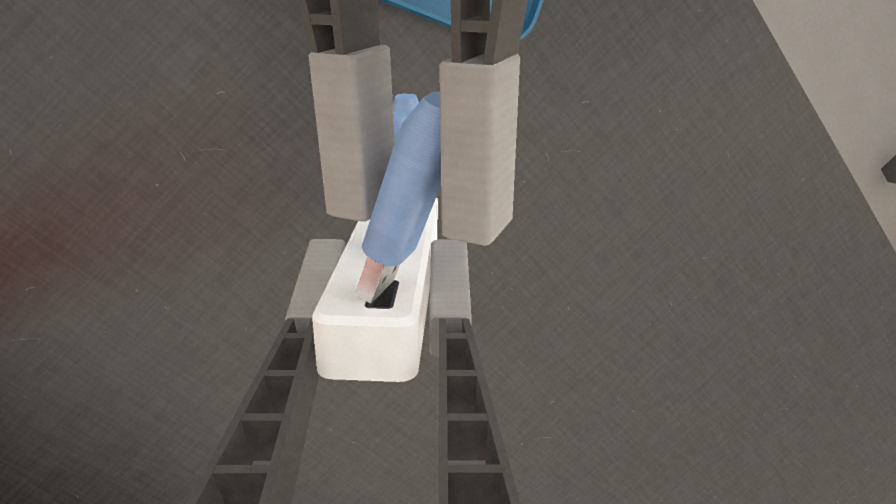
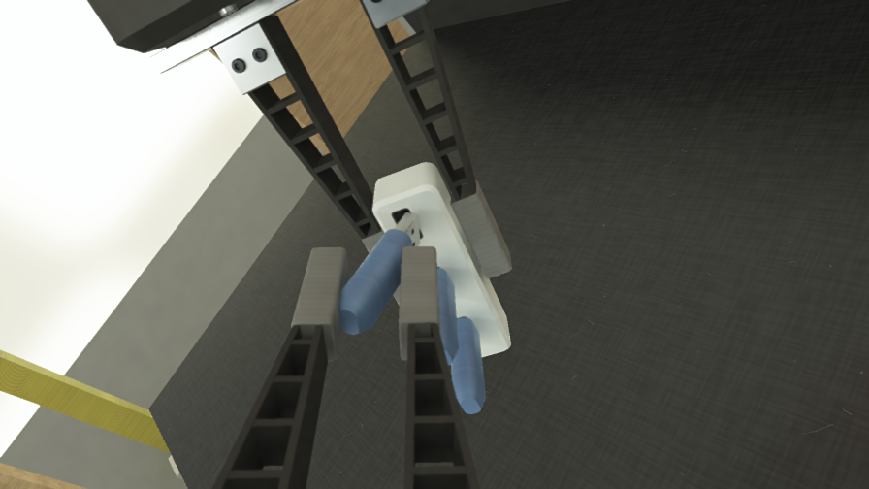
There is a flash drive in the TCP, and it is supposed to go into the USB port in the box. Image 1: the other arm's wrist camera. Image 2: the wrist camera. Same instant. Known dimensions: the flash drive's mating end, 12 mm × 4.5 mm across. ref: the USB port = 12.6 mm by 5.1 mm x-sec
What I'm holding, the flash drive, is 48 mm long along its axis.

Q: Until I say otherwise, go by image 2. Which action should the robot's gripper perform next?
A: Tilt the flash drive's back end 21.2 degrees right, pivoting on its tip. Twist it 19.3 degrees counterclockwise, as seen from its back end. Shift the flash drive 0.20 cm left. Then push it straight in.

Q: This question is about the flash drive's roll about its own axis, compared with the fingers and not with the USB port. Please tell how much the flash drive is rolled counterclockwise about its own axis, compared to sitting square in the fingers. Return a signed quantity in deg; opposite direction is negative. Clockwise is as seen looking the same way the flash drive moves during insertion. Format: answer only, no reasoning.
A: +2.7
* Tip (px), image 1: [374, 287]
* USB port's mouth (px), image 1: [382, 293]
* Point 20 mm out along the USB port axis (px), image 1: [380, 214]
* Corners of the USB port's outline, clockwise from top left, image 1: [375, 280], [396, 281], [390, 307], [367, 306]
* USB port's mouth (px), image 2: [407, 225]
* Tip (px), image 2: [413, 227]
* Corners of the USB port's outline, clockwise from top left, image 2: [392, 214], [406, 209], [421, 236], [408, 241]
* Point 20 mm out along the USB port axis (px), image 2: [406, 263]
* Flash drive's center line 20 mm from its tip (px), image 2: [389, 262]
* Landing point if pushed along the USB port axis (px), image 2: [413, 225]
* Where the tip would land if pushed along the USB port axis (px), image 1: [375, 291]

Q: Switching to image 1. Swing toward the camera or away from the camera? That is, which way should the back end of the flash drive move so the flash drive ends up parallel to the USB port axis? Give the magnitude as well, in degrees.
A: 12.7 degrees away

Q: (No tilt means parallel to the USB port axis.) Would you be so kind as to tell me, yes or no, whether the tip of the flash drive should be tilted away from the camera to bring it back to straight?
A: No

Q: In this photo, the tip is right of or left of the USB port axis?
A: Left

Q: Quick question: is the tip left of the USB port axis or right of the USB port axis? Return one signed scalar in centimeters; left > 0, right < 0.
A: +0.17
